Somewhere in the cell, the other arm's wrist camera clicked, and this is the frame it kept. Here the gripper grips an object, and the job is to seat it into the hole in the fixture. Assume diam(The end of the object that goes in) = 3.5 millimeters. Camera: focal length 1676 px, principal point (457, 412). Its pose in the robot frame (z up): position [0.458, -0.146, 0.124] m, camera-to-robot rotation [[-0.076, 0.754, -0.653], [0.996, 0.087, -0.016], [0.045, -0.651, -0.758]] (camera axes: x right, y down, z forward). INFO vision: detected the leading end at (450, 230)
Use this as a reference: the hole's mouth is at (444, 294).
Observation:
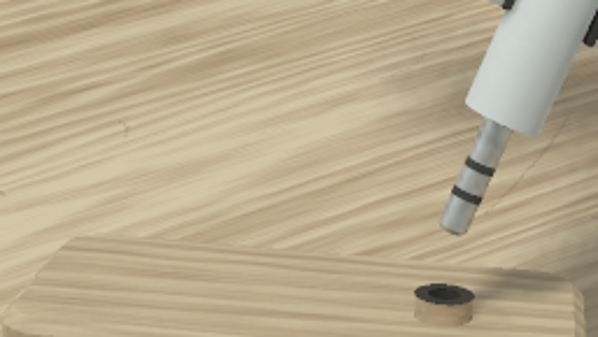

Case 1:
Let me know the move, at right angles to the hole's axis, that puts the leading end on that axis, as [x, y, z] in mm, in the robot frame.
[-1.3, -0.2, -0.6]
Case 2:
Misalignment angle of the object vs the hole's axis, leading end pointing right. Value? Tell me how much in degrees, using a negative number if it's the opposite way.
-19.7
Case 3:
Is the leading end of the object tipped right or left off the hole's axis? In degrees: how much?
left, 19.7°
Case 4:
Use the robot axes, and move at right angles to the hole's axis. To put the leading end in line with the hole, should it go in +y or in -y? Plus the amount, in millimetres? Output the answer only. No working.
0 mm
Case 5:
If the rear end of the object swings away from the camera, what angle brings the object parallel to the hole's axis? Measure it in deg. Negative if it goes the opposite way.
-4.0
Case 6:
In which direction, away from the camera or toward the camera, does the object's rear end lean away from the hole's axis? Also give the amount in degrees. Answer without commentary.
away, 4.0°
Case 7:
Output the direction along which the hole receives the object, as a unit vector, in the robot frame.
[0.43, 0.00, -0.90]
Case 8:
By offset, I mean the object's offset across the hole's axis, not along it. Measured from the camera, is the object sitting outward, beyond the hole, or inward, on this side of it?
Inward
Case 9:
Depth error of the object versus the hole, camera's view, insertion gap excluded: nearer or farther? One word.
nearer
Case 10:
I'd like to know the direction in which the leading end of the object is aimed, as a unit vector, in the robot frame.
[0.47, -0.33, -0.81]
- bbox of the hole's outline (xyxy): [428, 288, 460, 300]
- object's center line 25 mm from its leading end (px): (544, 25)
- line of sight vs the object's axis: 77.2°
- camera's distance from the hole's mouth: 19.5 cm
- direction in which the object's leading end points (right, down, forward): [-0.41, 0.86, 0.31]
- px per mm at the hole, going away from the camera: 2.9
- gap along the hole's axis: 8 mm
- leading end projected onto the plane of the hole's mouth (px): (445, 298)
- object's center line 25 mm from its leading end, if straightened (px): (467, 8)
